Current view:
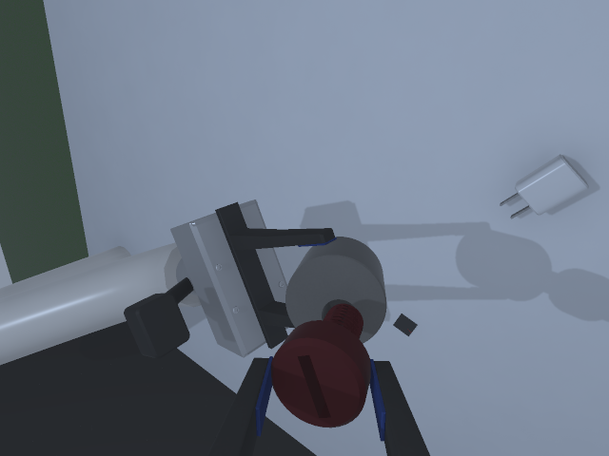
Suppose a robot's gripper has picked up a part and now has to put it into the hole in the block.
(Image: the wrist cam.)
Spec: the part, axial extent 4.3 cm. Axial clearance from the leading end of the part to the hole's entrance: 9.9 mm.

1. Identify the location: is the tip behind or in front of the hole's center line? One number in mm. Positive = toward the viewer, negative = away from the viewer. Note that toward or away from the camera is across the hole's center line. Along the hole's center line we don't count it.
4.0

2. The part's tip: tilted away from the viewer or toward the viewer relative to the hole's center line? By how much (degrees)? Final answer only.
toward, 1°

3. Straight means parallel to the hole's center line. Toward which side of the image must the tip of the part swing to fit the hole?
Left

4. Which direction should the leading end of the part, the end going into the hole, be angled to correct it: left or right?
left
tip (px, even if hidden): [345, 320]
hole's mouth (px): [339, 316]
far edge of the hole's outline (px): [337, 332]
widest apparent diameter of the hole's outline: 37 px
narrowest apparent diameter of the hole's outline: 33 px
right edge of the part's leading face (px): [362, 324]
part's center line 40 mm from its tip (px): [317, 380]
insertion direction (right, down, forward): [0.18, -0.21, 0.96]
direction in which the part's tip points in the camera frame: [0.33, -0.21, 0.92]
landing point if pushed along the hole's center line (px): [346, 309]
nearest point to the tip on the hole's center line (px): [337, 327]
